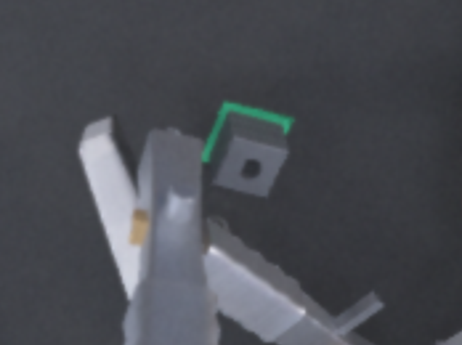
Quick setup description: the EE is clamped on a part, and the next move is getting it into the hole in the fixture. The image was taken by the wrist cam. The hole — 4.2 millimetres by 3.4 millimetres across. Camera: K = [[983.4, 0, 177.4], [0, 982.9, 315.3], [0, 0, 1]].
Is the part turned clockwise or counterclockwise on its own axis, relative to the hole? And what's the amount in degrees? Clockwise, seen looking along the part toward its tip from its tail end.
Can't tell exactly from this view: somewhere between 4° clockwise and 31° counterclockwise. I'd look again from closer, or from another side.
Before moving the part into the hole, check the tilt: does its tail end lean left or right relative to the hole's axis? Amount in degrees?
2° left
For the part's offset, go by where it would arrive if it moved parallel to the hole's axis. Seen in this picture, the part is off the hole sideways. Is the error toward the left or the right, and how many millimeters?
Toward the left, 12.2 mm
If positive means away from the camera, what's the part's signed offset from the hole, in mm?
-12.3 mm
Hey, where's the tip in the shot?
(170, 137)
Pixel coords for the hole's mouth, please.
(249, 169)
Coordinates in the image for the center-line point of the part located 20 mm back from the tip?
(170, 217)
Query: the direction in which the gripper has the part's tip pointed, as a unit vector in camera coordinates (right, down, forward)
[-0.01, -0.70, 0.72]
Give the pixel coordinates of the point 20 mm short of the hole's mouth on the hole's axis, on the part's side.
(262, 244)
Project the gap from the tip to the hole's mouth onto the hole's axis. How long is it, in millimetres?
6.1 mm
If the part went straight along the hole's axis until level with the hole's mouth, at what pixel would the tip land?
(168, 116)
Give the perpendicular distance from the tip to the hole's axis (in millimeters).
17.4
